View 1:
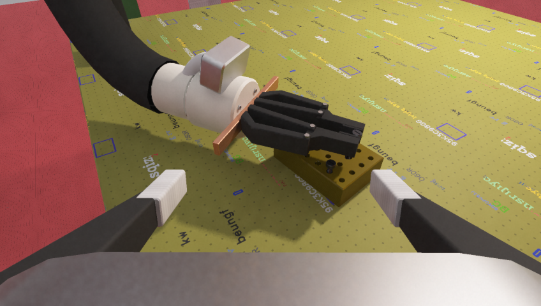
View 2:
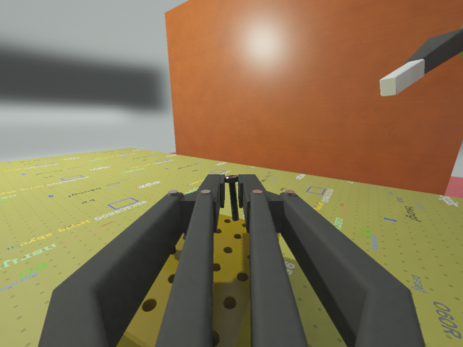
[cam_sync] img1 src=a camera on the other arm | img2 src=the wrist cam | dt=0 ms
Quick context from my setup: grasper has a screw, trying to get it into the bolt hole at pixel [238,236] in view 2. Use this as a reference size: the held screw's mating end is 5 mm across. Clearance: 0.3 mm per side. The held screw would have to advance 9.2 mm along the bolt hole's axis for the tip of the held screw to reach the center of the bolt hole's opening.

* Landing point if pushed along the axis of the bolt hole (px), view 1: (345, 164)
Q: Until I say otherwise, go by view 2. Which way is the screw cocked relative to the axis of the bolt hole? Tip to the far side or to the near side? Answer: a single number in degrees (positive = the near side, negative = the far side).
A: 6
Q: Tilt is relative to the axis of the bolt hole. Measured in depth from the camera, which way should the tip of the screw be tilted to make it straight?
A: Away from the camera
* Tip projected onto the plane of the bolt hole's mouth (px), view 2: (235, 231)
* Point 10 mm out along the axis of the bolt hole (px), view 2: (238, 223)
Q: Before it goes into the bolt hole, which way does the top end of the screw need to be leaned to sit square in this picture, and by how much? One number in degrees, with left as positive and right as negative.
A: -6°
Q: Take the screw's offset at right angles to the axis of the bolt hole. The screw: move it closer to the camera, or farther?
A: Closer
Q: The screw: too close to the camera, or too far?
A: Too far
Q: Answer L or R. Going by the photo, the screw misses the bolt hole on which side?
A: L
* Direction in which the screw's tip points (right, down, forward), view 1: [-0.14, 0.75, 0.64]
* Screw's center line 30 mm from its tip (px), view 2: (231, 177)
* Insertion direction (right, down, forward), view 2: [0.00, 0.96, 0.27]
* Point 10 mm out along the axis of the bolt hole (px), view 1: (341, 156)
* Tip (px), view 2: (235, 219)
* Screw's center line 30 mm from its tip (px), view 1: (356, 133)
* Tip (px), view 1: (347, 157)
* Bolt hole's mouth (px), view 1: (339, 164)
